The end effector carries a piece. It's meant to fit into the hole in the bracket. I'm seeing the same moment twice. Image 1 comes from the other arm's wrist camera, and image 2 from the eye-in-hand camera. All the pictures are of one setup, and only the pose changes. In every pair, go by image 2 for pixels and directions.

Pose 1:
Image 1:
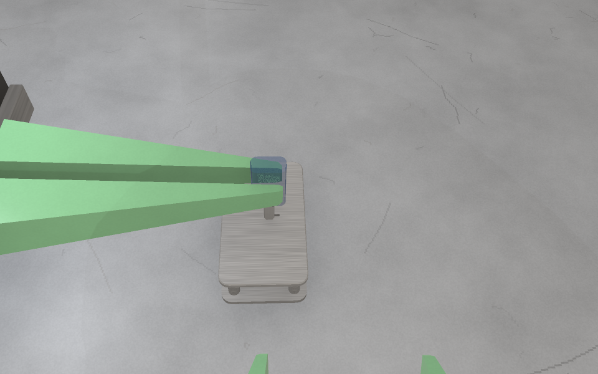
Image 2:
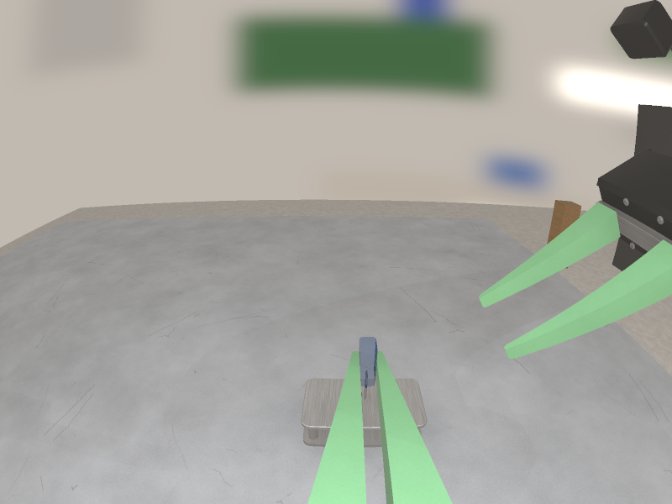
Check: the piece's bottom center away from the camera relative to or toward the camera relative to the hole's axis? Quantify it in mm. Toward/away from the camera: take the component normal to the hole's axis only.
Toward, 2 mm
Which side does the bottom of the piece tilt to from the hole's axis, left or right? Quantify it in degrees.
Right, 0.8°
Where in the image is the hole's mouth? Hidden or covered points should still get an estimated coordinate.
(360, 395)
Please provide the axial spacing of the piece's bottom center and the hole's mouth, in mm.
0 mm

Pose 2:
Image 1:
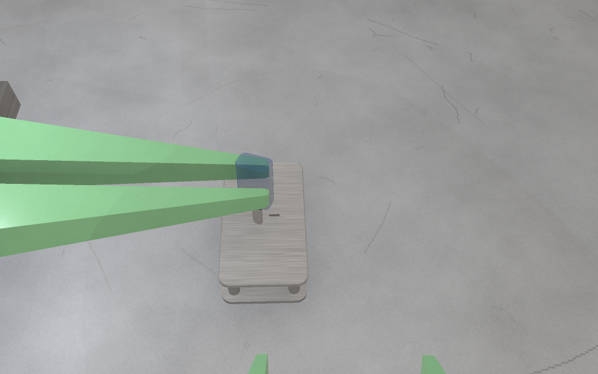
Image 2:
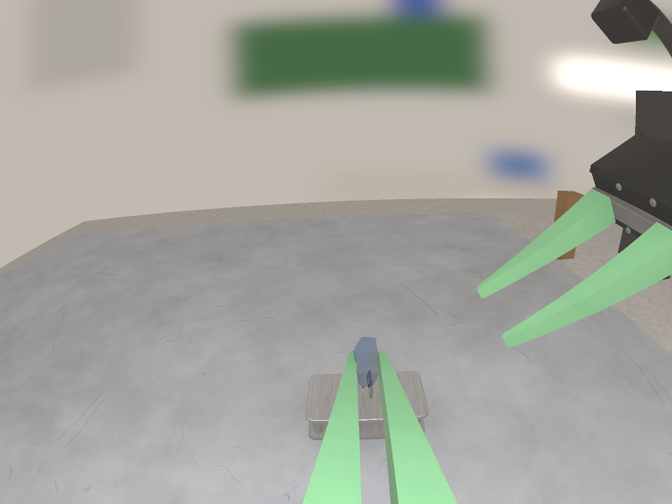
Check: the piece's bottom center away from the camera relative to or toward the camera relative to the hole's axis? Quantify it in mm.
Toward, 7 mm
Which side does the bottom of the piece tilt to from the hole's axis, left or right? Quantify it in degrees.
Right, 6.0°
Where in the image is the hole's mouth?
(363, 388)
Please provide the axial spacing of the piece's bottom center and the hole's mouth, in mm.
0 mm

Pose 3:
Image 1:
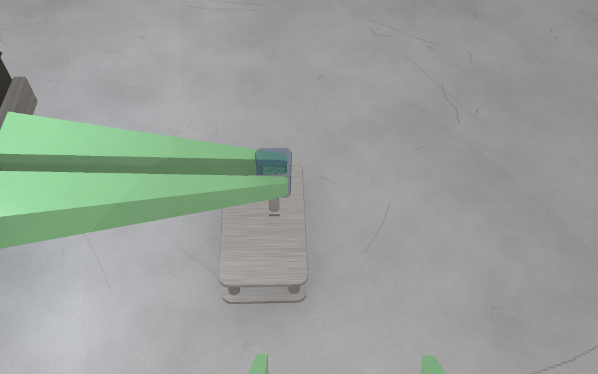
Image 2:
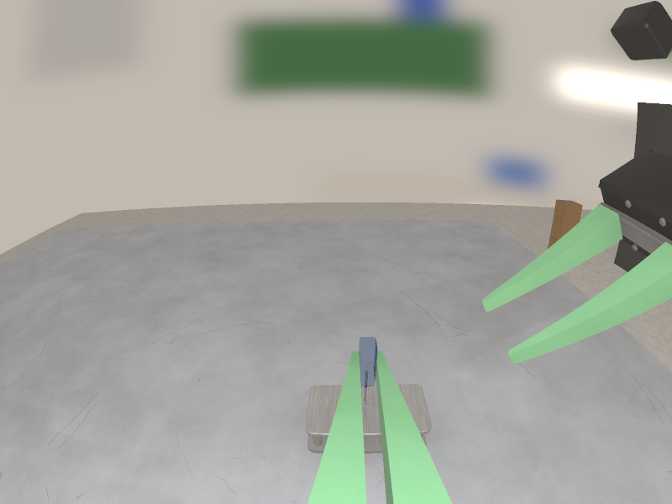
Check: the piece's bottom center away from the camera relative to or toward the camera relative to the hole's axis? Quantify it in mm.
0 mm
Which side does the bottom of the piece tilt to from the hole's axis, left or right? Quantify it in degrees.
0.0°
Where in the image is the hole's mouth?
(365, 401)
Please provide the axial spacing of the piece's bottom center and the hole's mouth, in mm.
3 mm

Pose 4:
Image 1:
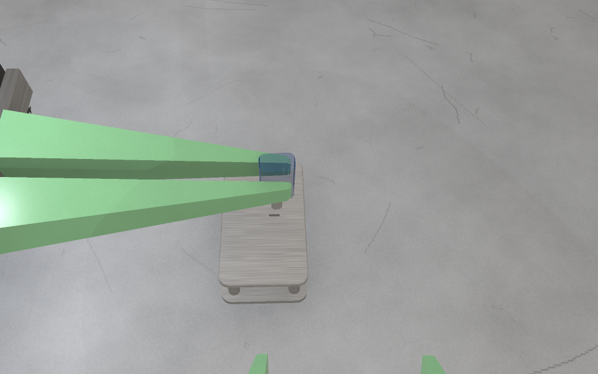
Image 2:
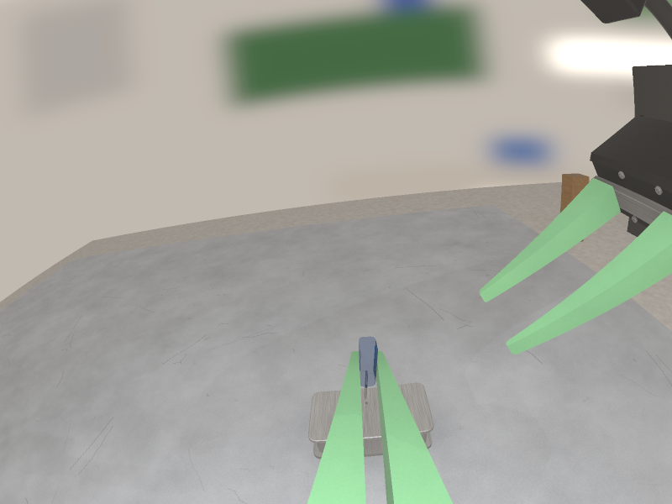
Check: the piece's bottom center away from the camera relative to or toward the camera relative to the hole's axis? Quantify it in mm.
Away, 1 mm
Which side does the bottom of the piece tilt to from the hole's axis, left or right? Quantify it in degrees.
Left, 6.8°
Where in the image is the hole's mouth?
(366, 404)
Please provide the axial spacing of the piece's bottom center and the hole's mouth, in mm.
5 mm

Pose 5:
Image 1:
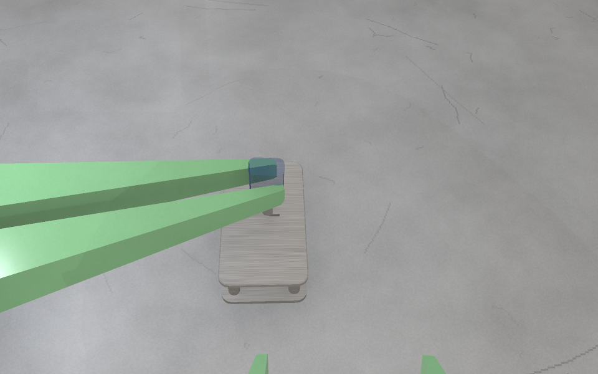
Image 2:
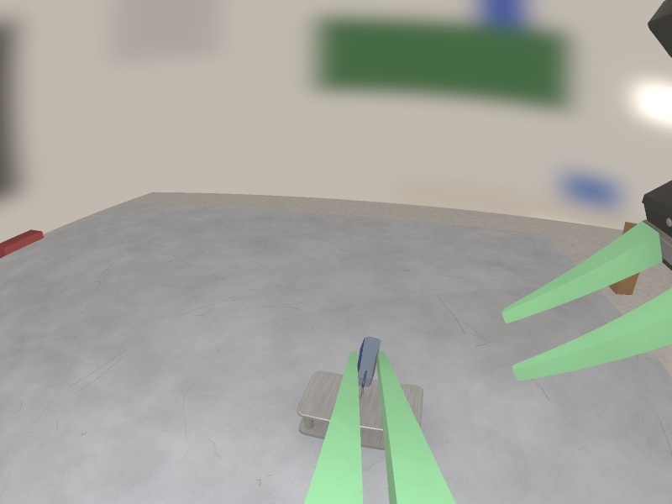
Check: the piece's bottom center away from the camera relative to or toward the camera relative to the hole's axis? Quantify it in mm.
Toward, 3 mm
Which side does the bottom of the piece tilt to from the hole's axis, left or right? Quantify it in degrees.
Left, 4.1°
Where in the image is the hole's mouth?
(362, 394)
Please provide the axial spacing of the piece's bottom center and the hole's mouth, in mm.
0 mm
